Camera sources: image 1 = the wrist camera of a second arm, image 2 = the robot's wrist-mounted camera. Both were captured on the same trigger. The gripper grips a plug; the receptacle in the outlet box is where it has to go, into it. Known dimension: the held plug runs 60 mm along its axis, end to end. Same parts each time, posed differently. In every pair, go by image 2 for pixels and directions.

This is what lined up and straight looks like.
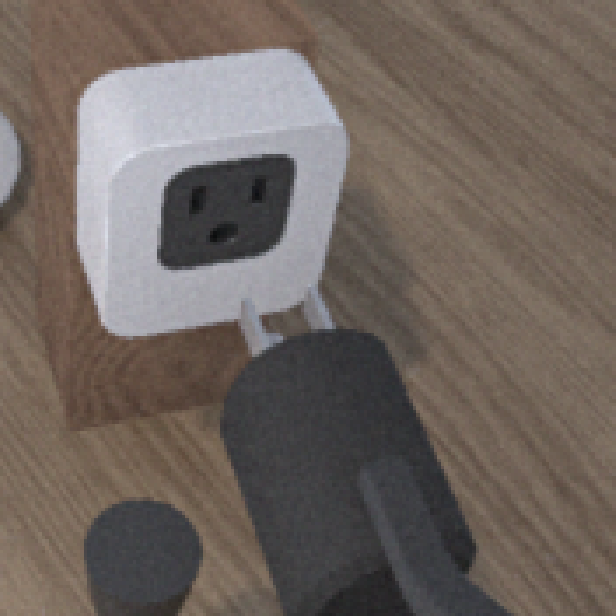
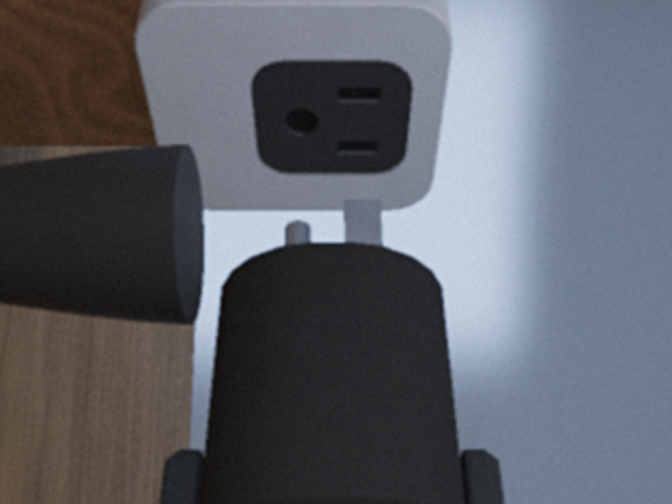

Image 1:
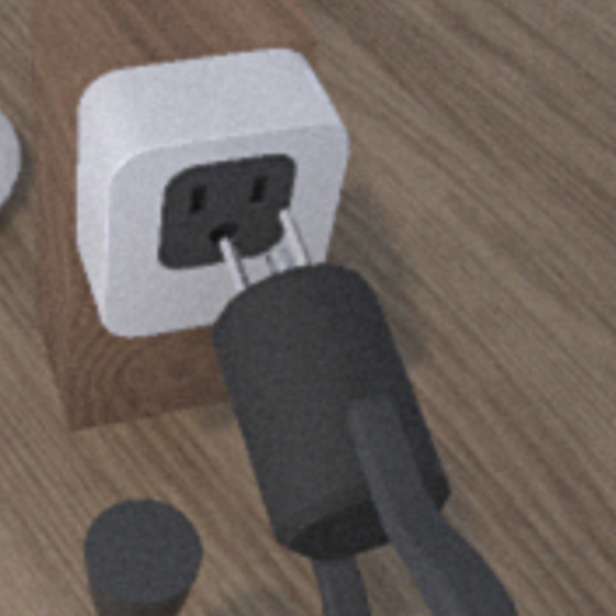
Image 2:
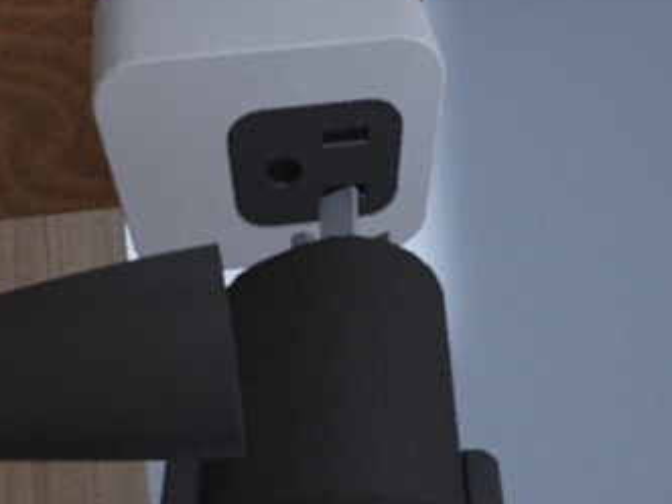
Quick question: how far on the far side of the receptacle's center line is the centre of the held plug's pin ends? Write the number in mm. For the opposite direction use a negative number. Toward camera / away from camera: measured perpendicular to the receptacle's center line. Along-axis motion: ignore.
4.9
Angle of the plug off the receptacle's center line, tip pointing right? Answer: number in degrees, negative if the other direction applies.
9
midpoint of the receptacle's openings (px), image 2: x=316, y=168
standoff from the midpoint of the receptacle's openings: 9.8 mm

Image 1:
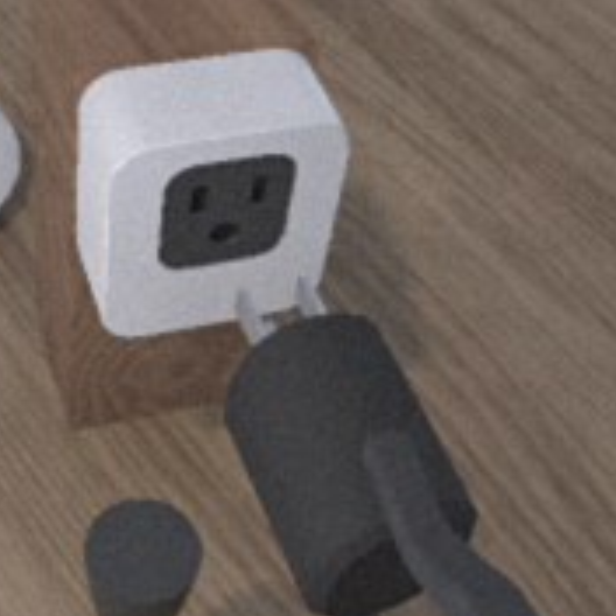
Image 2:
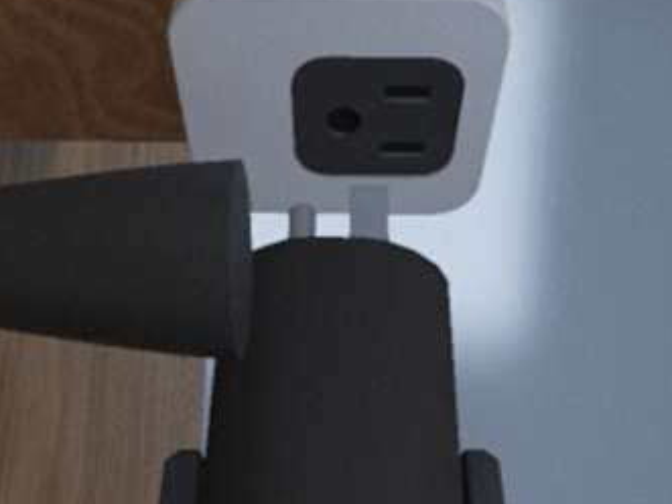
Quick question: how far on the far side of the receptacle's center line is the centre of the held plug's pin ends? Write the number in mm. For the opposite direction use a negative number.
2.1
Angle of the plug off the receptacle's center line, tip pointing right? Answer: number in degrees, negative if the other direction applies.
0
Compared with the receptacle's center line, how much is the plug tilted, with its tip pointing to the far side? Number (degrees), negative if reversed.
-4
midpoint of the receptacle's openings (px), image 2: x=375, y=122
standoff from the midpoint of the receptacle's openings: 19.6 mm

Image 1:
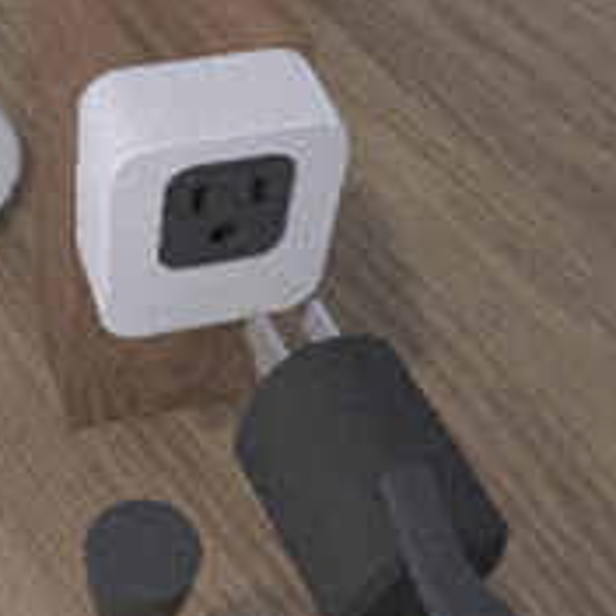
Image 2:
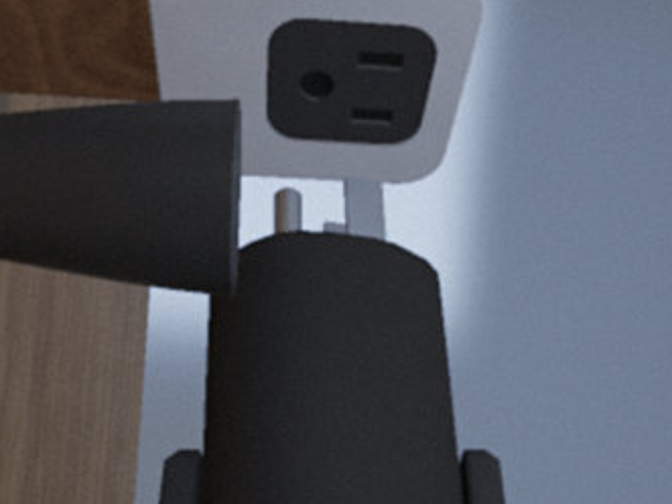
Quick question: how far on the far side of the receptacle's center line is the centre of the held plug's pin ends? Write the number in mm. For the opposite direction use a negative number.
0.2
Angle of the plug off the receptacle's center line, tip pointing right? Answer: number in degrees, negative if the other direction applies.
-1
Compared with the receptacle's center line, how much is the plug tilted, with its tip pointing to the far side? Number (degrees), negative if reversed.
-7
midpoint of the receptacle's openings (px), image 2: x=348, y=87
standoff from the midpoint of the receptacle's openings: 27.4 mm

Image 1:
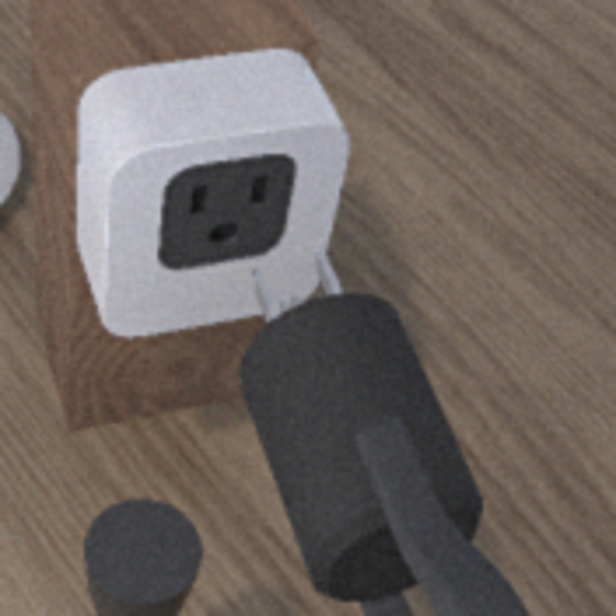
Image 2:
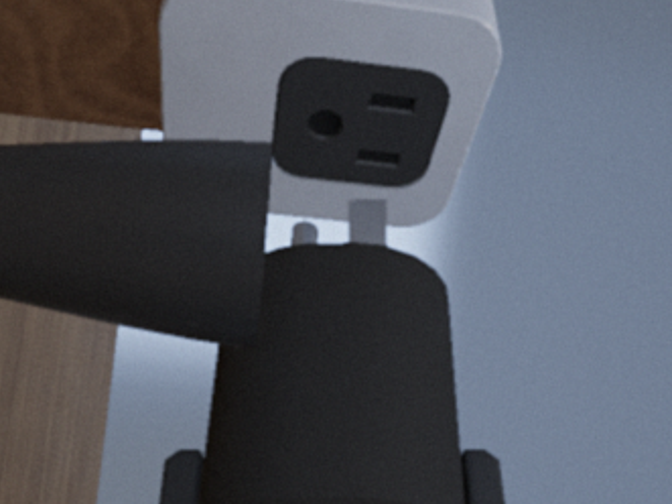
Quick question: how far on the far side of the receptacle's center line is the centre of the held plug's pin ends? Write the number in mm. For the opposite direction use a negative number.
6.3
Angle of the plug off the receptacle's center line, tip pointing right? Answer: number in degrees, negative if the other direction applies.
1
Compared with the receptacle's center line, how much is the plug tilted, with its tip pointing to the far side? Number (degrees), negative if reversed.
0
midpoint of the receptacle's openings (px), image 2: x=357, y=128
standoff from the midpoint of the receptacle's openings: 18.3 mm

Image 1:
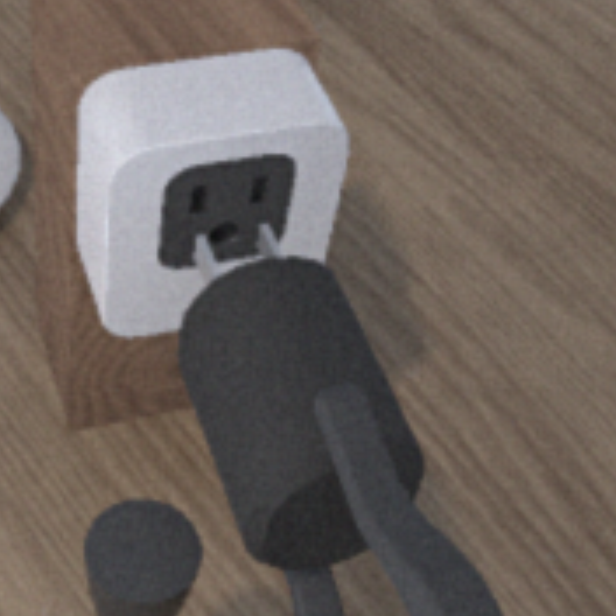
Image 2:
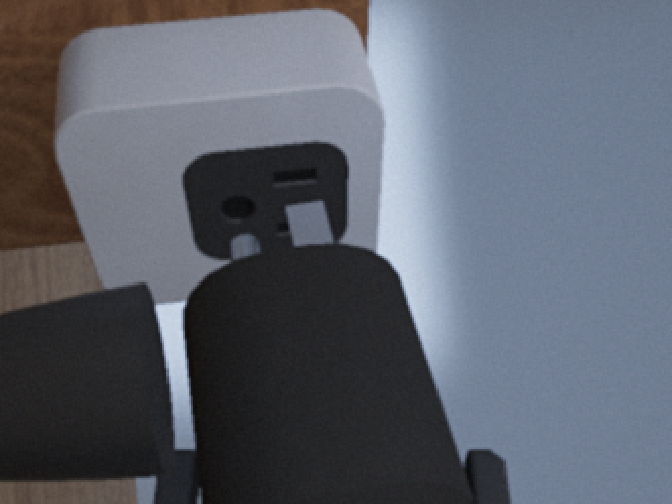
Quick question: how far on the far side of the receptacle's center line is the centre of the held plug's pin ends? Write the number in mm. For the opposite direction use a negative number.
-3.6
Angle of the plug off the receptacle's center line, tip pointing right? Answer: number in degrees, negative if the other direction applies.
-2
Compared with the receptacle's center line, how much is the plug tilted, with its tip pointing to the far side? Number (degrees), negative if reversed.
0
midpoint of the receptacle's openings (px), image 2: x=268, y=206
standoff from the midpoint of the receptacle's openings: 11.7 mm
